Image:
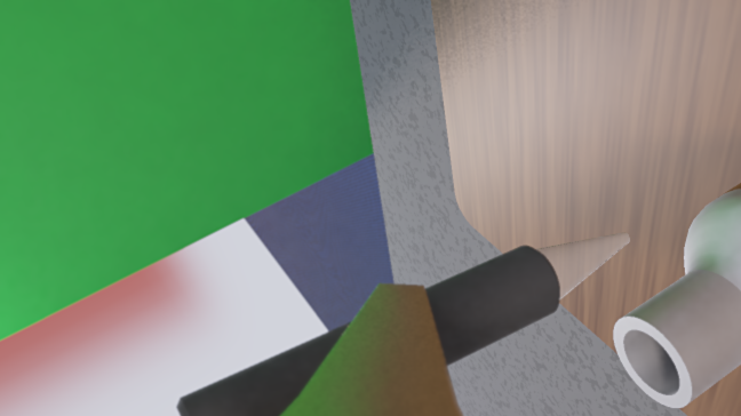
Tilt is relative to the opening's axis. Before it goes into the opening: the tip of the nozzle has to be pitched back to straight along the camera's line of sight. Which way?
Toward the lens
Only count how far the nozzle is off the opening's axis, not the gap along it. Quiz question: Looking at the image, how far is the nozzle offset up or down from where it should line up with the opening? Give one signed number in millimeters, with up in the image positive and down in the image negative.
+22.9 mm
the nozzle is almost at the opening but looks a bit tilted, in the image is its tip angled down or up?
its tip is angled down.
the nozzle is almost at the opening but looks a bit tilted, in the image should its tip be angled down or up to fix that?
its tip should be angled up.
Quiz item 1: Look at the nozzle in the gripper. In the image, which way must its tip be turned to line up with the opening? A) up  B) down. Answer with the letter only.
A
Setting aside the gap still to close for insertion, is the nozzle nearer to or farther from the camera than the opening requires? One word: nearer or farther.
nearer
